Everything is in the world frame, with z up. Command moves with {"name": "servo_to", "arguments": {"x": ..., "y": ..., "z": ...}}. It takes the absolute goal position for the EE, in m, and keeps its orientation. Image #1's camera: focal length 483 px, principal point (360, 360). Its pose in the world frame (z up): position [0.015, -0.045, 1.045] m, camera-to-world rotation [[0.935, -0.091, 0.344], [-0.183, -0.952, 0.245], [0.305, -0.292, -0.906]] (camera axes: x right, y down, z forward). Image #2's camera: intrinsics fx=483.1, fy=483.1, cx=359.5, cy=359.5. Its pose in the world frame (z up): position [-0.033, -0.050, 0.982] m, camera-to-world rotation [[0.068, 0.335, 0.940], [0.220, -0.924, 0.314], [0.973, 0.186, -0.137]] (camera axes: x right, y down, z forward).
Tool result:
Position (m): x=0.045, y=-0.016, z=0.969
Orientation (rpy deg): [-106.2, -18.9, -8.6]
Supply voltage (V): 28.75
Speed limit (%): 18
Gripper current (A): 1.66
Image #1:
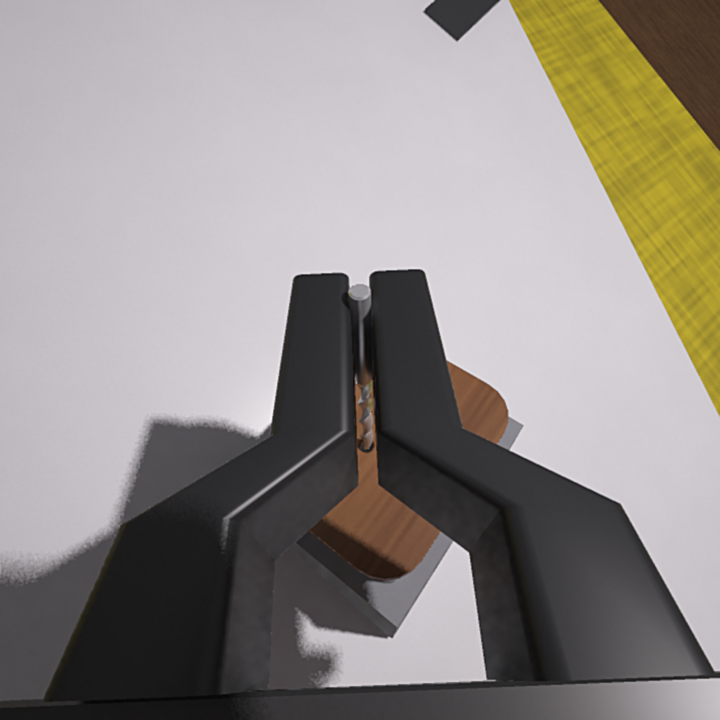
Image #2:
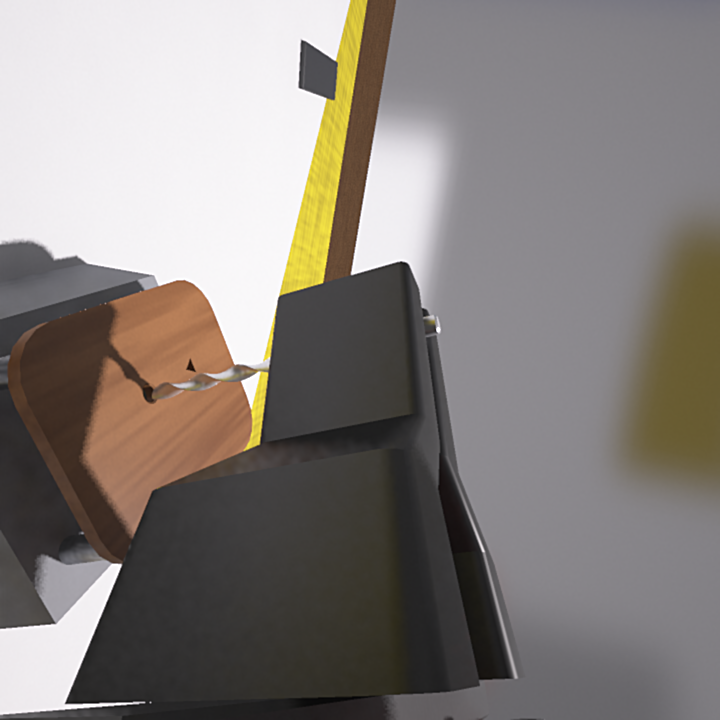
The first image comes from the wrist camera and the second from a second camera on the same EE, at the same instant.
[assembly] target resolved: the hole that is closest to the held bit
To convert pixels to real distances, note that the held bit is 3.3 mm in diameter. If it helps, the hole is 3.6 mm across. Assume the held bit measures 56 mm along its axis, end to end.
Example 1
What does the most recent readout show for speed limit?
18%

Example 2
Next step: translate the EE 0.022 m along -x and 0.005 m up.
{"name": "servo_to", "arguments": {"x": 0.023, "y": -0.016, "z": 0.974}}
